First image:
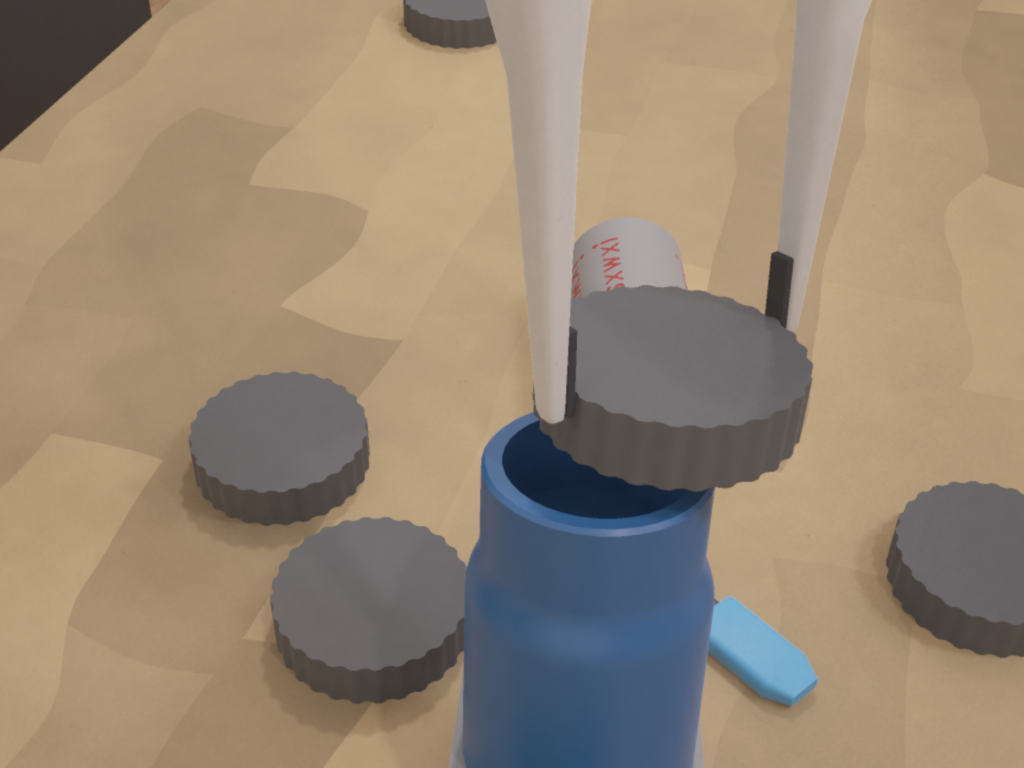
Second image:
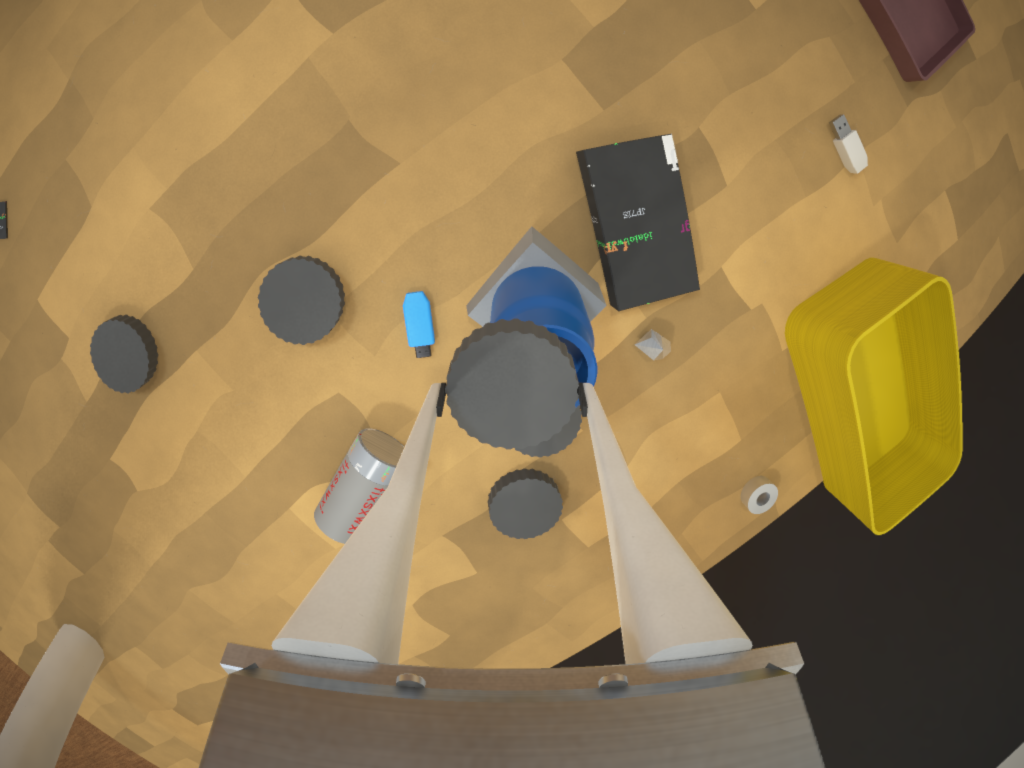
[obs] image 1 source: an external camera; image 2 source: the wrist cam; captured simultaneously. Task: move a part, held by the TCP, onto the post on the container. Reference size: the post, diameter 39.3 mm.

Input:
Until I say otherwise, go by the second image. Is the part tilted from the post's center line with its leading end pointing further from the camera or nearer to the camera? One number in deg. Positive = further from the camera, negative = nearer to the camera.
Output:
3

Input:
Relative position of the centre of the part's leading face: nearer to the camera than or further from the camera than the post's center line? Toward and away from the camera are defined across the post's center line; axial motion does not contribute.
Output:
Nearer

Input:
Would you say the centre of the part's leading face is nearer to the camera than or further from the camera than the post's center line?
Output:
Nearer

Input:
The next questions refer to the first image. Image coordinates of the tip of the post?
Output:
(598, 462)

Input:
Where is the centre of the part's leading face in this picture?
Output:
(665, 410)

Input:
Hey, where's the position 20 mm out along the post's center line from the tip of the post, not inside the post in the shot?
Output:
(606, 357)

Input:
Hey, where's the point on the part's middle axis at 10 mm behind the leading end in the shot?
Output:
(673, 359)

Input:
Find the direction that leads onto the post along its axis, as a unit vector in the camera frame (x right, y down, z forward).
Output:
[-0.03, 0.86, 0.50]

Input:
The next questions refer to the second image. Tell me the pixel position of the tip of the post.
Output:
(545, 374)

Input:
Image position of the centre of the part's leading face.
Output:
(512, 378)

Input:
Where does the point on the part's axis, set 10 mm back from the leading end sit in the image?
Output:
(511, 391)

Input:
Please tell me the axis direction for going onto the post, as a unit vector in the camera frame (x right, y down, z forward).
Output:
[0.00, -0.49, 0.87]

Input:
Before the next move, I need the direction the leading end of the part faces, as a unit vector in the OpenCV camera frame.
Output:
[0.00, -0.45, 0.89]

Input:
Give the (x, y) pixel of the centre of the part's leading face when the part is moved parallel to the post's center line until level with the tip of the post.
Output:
(512, 368)

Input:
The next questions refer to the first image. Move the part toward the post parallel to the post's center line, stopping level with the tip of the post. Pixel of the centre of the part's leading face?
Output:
(662, 446)
